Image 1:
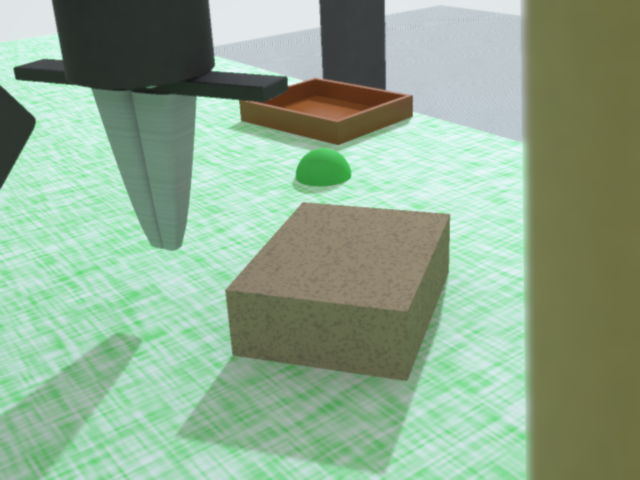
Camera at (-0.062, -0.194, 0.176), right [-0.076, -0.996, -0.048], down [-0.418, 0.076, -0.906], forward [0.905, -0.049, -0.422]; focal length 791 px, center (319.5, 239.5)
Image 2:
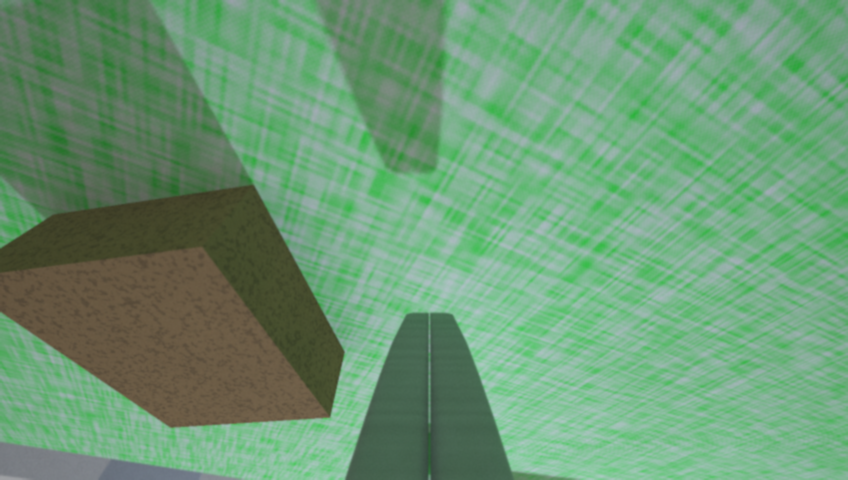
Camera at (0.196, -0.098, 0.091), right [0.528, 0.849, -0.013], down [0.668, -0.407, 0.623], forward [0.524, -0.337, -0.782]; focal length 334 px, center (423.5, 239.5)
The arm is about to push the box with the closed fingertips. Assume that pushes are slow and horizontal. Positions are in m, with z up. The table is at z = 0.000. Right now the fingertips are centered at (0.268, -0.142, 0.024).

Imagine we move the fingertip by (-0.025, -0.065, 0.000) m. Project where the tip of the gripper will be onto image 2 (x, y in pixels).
(228, 338)

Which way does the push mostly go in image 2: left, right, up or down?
left

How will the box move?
It slides along with almost no turn.

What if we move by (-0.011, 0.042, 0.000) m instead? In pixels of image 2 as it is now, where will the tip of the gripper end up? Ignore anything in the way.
(547, 239)

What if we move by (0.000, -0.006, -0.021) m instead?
(415, 275)

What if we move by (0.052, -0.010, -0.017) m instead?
(469, 356)

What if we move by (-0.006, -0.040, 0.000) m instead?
(322, 345)
